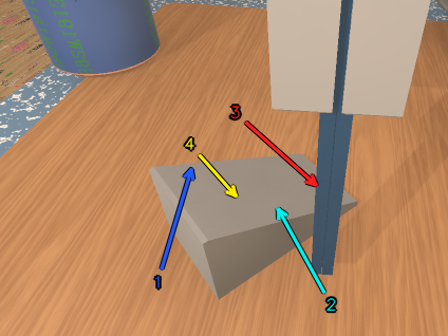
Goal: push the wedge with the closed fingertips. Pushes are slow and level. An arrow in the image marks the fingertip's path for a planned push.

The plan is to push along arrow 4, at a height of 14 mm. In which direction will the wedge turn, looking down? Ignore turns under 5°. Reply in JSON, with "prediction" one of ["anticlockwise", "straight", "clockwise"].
{"prediction": "straight"}
